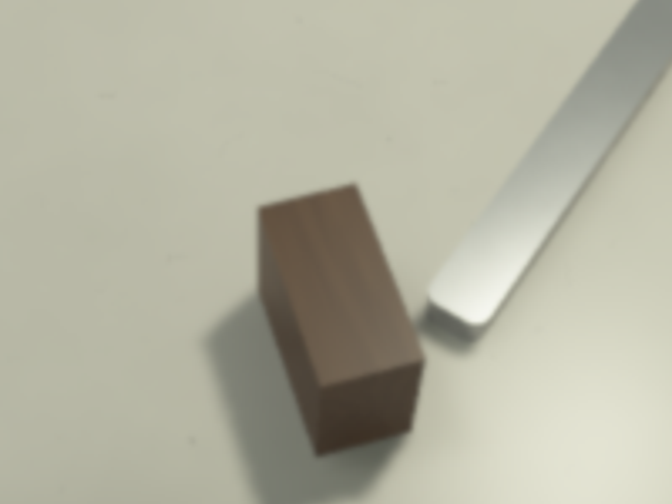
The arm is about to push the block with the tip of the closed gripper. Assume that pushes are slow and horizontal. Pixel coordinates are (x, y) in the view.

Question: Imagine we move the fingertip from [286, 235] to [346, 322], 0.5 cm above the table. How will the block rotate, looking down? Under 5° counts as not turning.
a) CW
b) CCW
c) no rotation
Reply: a
